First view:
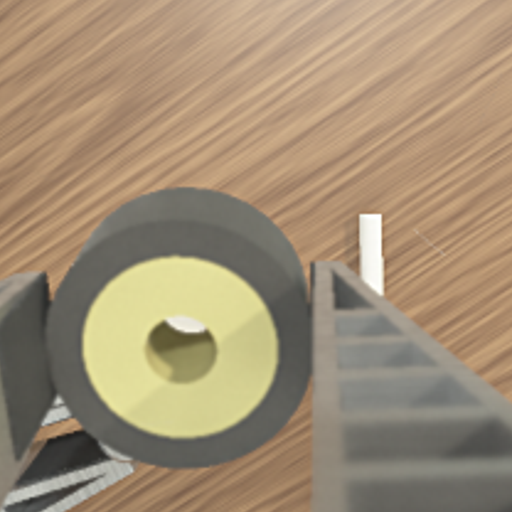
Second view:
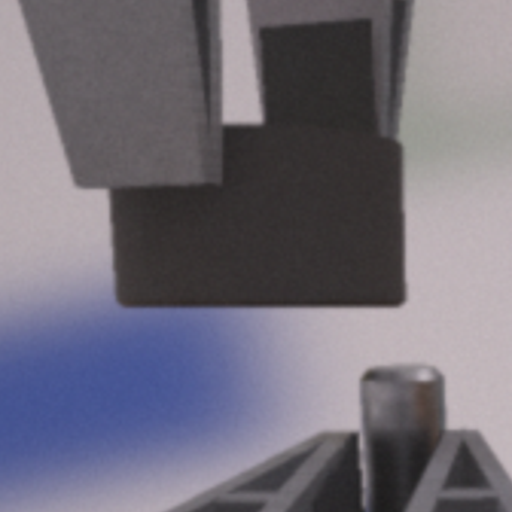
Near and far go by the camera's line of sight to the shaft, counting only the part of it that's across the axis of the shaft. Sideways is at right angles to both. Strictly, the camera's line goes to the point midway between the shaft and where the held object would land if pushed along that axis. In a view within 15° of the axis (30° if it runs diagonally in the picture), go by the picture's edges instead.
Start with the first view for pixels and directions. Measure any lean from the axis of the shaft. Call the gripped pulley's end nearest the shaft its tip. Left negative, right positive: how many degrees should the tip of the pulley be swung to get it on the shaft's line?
2°
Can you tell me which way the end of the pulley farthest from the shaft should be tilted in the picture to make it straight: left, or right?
Left
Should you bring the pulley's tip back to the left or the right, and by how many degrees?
The right, 2°
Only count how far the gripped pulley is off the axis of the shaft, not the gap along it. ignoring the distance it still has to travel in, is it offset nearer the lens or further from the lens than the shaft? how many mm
nearer the lens, 29.8 mm
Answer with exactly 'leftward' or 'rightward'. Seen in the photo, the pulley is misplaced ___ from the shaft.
rightward
